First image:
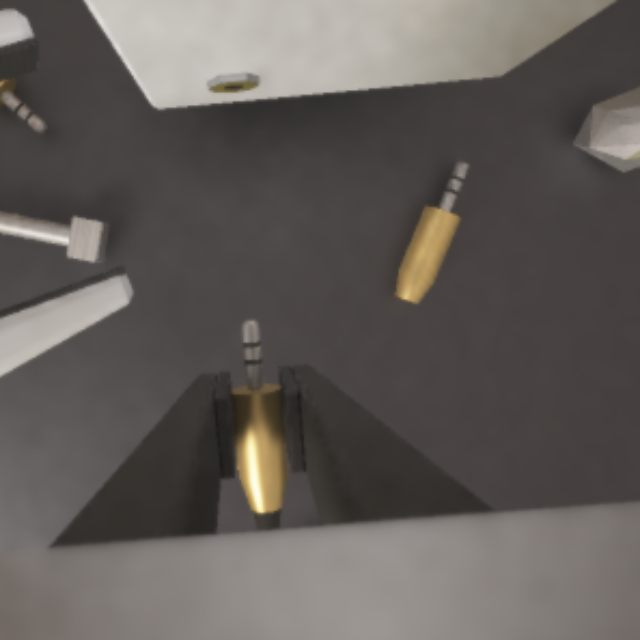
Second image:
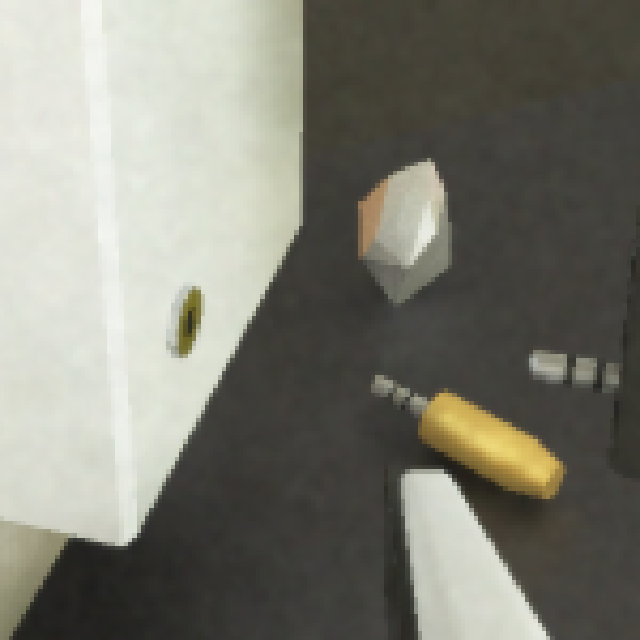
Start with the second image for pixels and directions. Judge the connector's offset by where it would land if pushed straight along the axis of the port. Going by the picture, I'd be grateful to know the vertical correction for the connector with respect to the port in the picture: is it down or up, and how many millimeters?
Down, 3 mm

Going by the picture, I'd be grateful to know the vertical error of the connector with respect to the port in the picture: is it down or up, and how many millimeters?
Up, 3 mm

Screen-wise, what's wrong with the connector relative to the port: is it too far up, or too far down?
It's too far up on the screen.

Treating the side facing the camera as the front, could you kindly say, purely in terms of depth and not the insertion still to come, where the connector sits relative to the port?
In front of it

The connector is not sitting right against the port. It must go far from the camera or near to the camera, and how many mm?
Far from the camera, by 3 mm.
